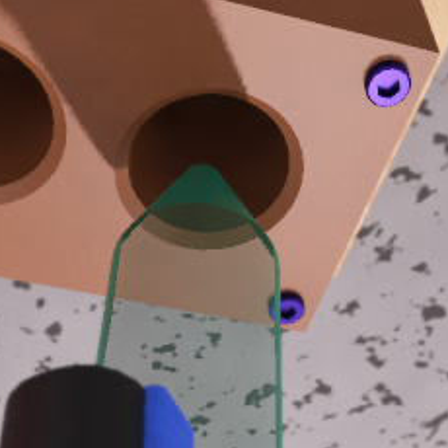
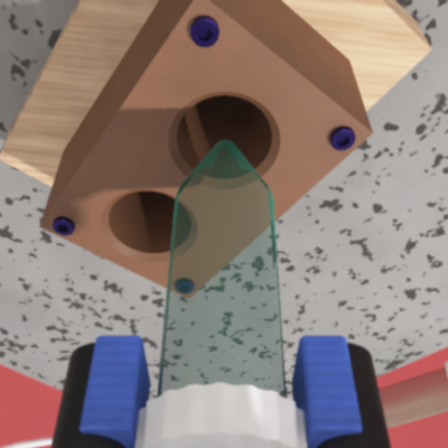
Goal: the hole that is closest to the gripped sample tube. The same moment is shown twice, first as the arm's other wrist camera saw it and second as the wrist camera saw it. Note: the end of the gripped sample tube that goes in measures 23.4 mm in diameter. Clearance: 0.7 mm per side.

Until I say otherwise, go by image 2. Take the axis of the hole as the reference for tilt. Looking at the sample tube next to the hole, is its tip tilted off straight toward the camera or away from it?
Its tip is tilted off toward the camera.
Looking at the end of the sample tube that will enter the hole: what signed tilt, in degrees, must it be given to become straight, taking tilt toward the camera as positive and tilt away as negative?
-3°
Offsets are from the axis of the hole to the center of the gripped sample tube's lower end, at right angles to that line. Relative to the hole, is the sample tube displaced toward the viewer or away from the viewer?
Away from the viewer
